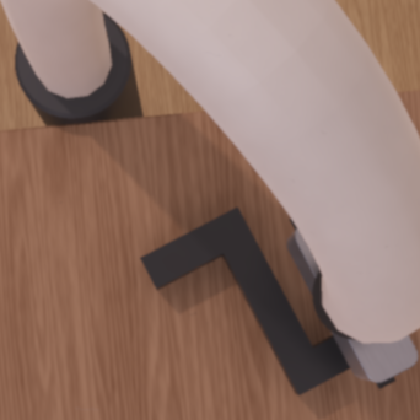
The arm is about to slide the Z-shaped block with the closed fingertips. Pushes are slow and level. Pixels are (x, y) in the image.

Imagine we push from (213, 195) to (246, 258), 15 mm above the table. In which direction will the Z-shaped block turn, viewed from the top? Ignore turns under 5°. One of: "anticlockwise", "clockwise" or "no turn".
no turn
